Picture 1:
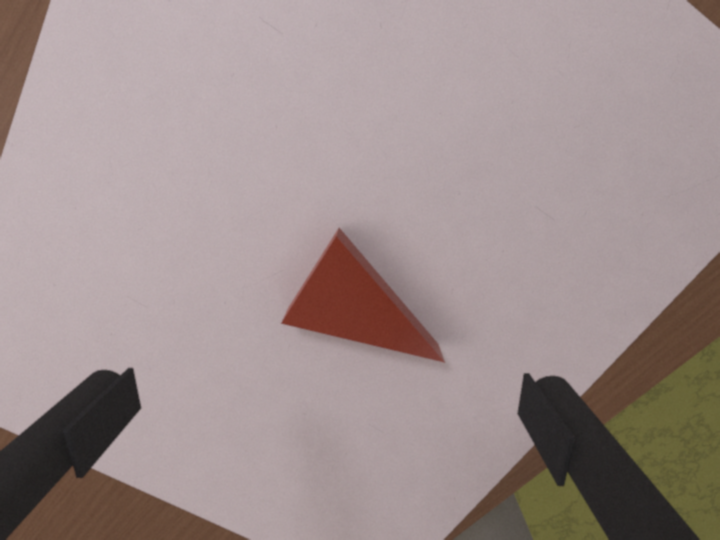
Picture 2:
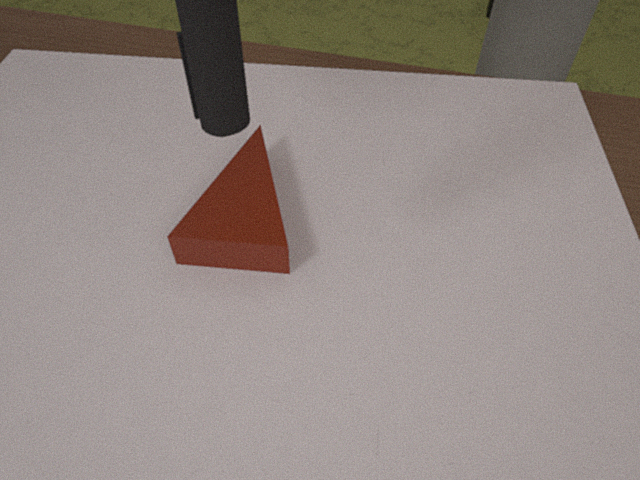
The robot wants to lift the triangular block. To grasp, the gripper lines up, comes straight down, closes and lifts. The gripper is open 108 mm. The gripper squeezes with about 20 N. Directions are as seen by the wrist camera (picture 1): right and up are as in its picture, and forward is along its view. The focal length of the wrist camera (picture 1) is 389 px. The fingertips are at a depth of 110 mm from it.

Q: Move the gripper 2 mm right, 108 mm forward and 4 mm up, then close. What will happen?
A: It's held firmly, and lifts cleanly.
